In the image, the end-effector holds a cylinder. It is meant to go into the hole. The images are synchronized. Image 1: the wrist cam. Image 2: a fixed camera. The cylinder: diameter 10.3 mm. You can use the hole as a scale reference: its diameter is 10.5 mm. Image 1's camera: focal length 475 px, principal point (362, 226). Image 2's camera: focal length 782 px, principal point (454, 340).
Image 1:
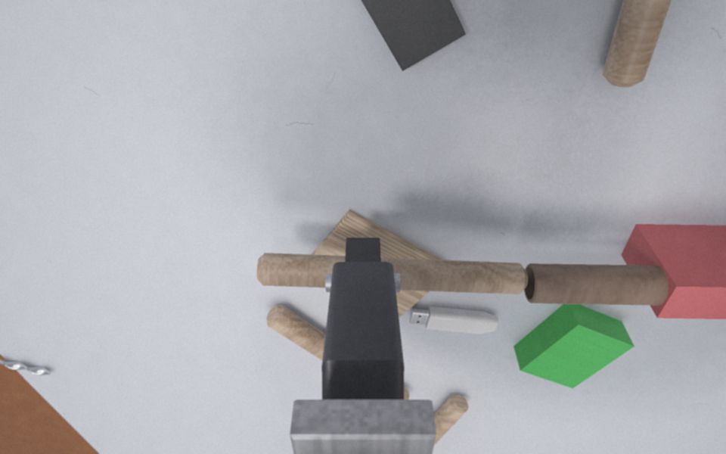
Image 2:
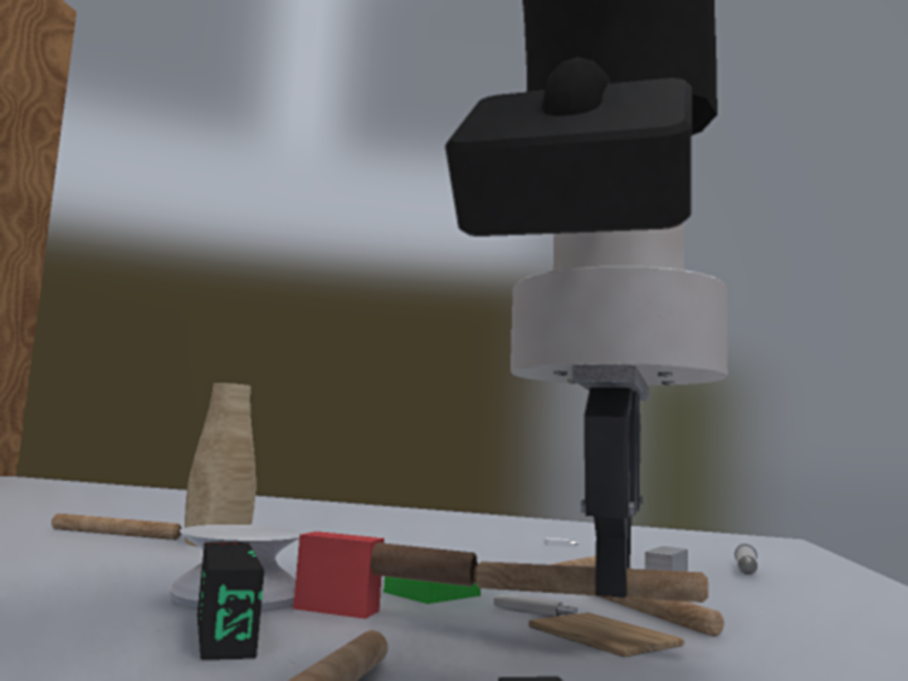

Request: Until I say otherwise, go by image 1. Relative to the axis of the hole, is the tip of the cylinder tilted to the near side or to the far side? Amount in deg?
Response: 7° to the far side
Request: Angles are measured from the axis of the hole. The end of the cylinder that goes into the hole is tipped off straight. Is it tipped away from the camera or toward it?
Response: away
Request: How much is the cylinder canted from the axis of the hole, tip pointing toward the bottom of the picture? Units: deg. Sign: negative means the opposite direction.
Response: 1
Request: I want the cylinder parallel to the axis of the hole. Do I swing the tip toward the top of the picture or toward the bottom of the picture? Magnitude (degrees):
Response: 1° up
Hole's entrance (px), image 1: (529, 283)
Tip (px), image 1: (523, 278)
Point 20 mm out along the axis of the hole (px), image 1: (467, 282)
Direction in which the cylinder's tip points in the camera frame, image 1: [0.99, 0.05, 0.10]
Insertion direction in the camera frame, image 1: [1.00, 0.01, -0.02]
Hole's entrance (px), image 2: (473, 569)
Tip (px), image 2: (477, 574)
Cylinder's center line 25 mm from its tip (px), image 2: (539, 578)
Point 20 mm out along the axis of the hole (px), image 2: (524, 575)
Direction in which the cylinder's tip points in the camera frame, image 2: [-0.93, 0.06, 0.37]
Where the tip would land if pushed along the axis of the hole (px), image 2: (473, 574)
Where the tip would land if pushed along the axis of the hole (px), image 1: (528, 278)
